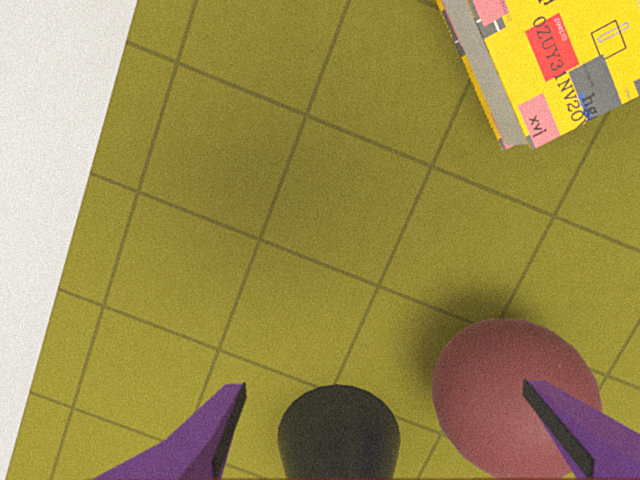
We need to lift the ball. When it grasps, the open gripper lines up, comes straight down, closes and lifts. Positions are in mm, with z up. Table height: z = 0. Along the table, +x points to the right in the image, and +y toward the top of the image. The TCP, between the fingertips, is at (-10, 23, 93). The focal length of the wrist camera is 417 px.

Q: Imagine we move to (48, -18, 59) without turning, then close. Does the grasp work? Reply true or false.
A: false

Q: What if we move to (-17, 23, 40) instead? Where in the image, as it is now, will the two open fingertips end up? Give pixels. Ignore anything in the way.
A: (256, 309) and (436, 306)

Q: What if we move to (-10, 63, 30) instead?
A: (277, 197) and (456, 192)

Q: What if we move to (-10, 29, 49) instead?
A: (272, 304) and (466, 301)

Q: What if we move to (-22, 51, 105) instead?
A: (171, 294) and (505, 287)
